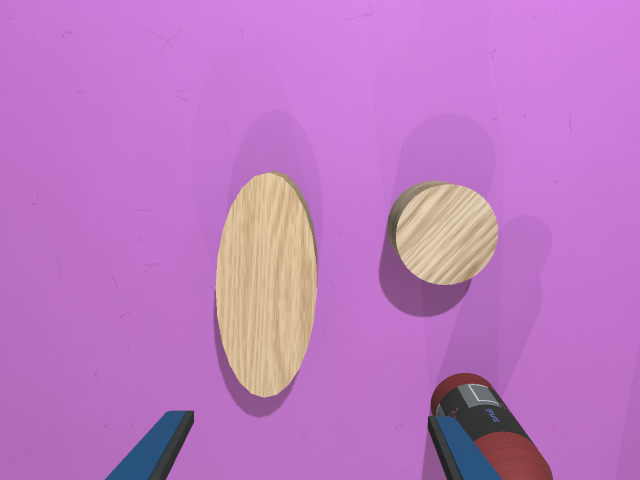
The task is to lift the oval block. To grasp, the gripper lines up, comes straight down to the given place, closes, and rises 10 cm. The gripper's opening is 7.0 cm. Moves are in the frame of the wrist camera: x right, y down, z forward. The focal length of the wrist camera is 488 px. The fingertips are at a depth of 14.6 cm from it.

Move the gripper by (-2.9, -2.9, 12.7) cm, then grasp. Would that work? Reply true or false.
true

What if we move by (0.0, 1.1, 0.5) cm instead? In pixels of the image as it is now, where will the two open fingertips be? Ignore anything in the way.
(198, 444) and (423, 450)

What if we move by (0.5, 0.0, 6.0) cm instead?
(243, 364) and (408, 368)
